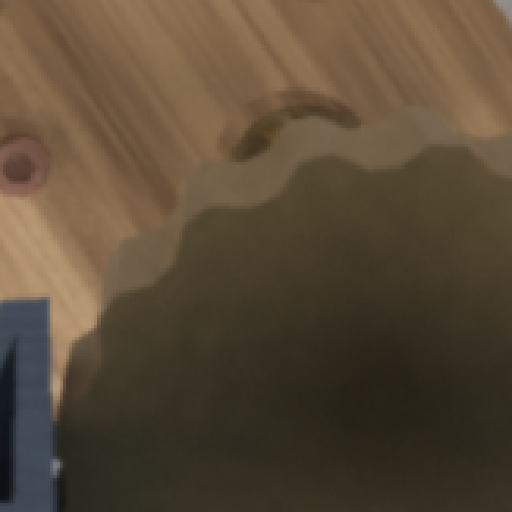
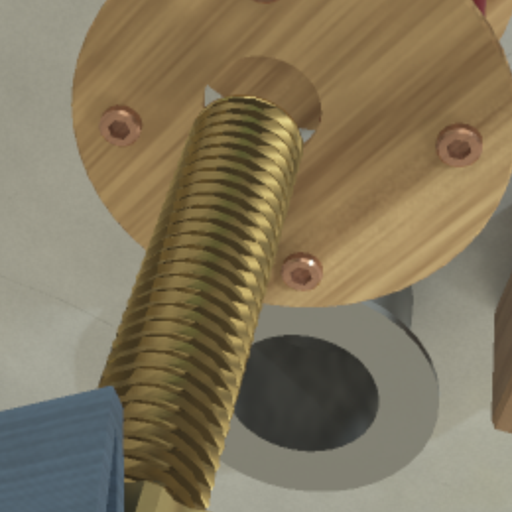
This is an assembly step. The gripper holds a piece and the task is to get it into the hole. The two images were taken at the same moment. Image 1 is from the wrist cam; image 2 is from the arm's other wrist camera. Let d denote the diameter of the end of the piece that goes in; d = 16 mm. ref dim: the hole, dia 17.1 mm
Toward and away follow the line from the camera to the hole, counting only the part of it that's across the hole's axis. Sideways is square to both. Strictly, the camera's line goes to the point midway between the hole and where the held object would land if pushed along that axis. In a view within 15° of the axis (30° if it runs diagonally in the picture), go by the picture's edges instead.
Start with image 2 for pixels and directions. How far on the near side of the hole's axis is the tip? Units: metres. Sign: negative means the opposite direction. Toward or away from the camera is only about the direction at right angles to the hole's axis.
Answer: -0.0004

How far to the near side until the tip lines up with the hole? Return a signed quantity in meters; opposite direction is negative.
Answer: 0.0004

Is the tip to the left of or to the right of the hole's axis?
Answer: left

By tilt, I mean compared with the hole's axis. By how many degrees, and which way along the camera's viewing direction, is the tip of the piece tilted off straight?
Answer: 5° toward the camera

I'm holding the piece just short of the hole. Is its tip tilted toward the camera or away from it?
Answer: Toward the camera.
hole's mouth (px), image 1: (294,171)
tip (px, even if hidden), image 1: (305,181)
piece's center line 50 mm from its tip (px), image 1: (351,315)
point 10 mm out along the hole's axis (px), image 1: (308,195)
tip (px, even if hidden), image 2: (247,138)
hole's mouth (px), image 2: (261,109)
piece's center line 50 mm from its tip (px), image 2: (166,395)
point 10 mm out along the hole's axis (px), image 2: (250,145)
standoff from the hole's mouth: 0.0078 m
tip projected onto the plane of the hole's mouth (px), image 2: (255,110)
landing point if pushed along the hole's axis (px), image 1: (294,163)

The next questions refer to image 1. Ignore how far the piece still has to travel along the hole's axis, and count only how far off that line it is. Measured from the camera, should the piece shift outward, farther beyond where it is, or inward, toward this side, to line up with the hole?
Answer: Outward

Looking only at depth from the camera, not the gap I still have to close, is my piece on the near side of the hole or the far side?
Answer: It's on the near side.
